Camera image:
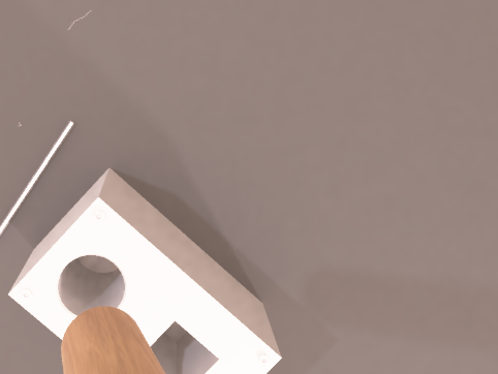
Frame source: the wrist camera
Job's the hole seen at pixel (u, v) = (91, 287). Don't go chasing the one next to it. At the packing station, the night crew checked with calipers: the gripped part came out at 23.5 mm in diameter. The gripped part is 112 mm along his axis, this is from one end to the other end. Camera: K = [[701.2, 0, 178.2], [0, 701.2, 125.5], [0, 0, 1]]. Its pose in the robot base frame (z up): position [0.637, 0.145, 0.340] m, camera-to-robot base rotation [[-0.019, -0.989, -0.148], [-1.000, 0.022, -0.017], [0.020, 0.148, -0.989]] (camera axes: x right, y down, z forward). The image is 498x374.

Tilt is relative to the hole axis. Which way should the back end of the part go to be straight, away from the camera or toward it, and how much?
Away from the camera, 12 degrees.

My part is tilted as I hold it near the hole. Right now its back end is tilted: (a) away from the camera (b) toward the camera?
b

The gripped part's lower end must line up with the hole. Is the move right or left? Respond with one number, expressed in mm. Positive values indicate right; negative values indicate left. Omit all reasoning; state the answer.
-8.4

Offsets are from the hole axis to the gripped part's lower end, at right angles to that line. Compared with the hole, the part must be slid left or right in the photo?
Left

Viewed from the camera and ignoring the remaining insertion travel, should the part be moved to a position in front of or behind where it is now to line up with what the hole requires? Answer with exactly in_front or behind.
behind

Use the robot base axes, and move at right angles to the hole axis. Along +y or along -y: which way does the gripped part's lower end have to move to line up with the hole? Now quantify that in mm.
13.3 mm +y

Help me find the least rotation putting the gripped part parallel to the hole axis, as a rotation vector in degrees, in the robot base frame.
[-11, -9, 0]

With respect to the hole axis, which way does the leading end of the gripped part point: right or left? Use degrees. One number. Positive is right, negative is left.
-8

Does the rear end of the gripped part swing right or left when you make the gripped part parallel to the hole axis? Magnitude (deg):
8° left

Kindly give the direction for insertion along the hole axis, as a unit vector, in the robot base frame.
[0.00, 0.00, -1.00]

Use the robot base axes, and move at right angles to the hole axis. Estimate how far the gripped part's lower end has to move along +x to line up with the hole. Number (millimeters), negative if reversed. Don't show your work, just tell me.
-17.7
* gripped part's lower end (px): [102, 347]
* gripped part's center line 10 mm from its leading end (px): [106, 357]
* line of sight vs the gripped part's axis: 17°
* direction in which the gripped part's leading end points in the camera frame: [-0.20, 0.02, 0.98]
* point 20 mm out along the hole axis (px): [86, 307]
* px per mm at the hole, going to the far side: 2.3
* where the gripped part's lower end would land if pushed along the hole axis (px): [121, 246]
